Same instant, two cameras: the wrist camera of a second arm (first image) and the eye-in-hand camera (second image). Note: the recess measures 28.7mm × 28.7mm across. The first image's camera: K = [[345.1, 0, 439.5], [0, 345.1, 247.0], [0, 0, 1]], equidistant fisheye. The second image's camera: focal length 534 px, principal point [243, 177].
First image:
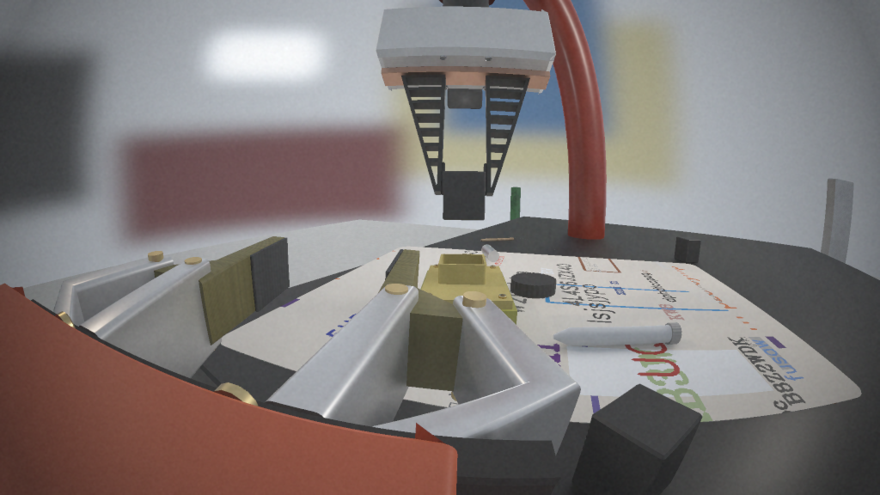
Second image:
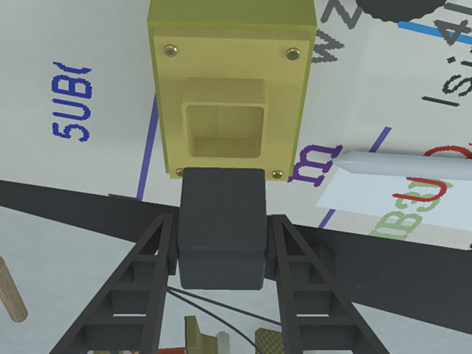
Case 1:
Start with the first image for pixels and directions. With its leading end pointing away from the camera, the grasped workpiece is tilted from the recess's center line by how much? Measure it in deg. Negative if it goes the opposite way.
0
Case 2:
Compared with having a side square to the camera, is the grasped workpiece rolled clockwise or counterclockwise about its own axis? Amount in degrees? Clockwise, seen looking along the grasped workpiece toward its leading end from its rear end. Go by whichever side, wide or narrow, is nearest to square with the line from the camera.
0°
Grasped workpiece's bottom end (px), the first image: [463, 217]
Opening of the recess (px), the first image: [462, 259]
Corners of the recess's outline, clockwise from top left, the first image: [442, 254], [482, 254], [484, 264], [440, 263]
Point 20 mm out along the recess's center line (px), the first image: [463, 230]
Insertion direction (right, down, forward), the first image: [0.00, 0.98, 0.20]
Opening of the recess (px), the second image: [224, 133]
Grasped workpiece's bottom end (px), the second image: [224, 190]
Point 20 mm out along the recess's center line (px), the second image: [223, 173]
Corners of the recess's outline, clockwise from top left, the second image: [185, 104], [264, 106], [260, 158], [189, 156]
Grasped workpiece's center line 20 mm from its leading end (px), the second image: [222, 239]
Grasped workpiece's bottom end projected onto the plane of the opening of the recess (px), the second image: [225, 131]
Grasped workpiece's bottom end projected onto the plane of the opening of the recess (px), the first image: [463, 258]
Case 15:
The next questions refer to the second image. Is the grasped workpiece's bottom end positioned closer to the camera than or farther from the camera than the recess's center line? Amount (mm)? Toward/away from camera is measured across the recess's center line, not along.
0.7 mm closer
